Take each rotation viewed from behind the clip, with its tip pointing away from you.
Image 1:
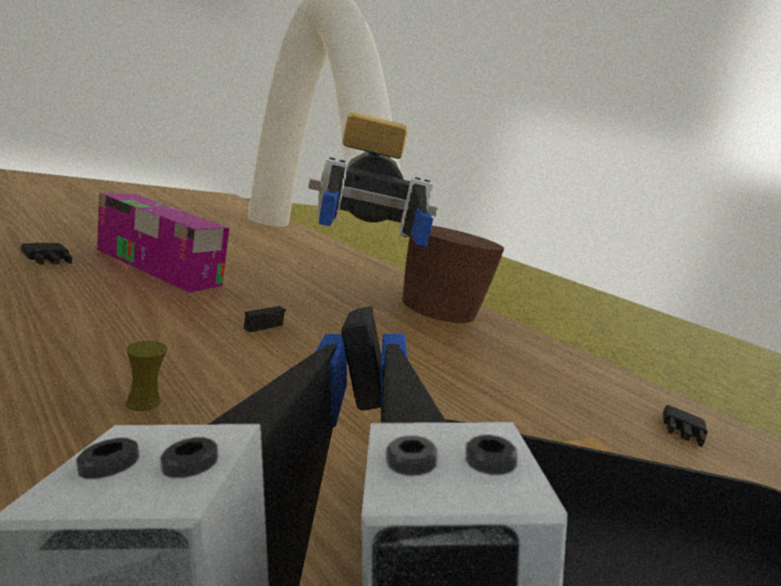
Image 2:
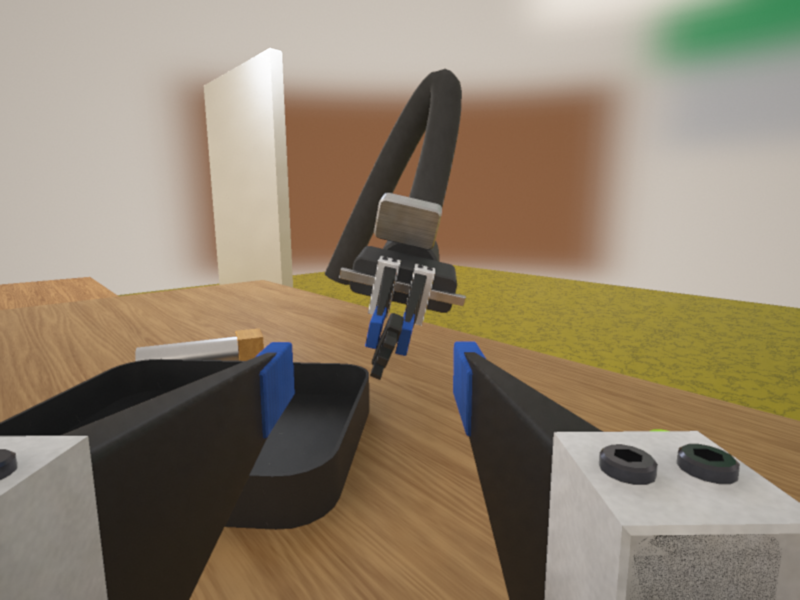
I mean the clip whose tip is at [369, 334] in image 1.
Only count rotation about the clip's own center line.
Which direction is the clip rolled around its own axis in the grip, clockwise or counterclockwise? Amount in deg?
Counterclockwise, 10 degrees
